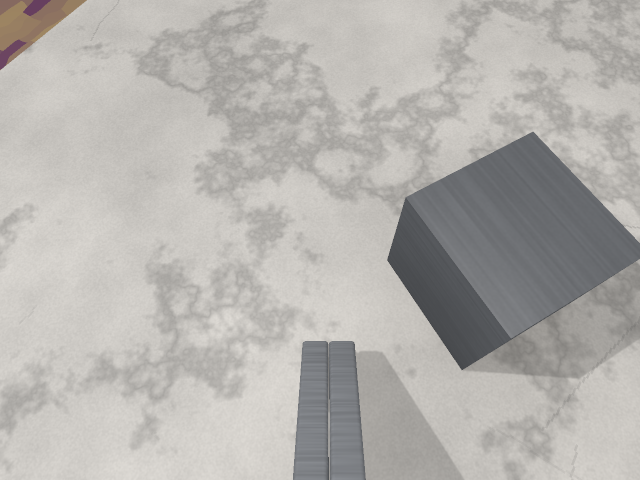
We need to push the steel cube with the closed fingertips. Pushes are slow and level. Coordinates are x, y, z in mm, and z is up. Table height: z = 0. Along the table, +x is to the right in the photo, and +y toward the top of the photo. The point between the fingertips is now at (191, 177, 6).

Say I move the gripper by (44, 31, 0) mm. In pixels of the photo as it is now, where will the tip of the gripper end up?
(465, 258)

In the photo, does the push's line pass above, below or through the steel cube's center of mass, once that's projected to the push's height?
Above it

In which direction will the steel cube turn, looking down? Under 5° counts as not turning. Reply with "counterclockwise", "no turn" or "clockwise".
clockwise
